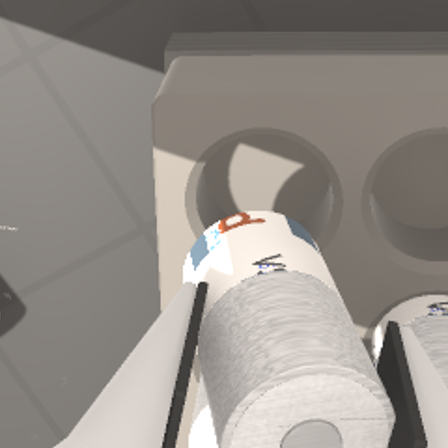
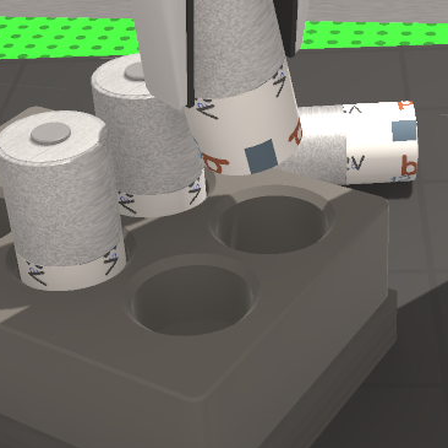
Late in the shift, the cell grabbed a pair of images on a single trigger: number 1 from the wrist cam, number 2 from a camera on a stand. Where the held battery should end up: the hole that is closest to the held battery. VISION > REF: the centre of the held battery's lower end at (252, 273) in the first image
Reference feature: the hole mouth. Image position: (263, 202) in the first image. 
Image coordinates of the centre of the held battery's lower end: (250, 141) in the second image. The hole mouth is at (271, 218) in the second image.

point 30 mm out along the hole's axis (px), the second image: (266, 109)
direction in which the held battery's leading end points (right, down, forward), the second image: [0.23, 0.69, 0.69]
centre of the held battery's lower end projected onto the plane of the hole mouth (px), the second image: (254, 209)
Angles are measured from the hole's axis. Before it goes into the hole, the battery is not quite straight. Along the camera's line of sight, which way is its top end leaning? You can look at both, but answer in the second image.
Toward the camera
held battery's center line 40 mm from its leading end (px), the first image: (296, 402)
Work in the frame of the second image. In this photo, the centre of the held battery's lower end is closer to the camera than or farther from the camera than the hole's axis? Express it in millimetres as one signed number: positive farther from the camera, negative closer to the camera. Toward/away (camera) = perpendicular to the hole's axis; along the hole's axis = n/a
4.4
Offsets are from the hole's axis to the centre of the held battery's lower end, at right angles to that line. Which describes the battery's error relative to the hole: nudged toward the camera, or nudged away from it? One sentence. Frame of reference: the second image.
It's nudged away from the camera.
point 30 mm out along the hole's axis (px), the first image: (255, 269)
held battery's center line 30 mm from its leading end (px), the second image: (221, 37)
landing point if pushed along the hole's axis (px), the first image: (257, 229)
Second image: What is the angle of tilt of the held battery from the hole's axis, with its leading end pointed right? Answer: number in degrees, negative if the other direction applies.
9
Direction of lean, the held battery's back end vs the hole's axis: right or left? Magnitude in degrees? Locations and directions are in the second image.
left, 9°
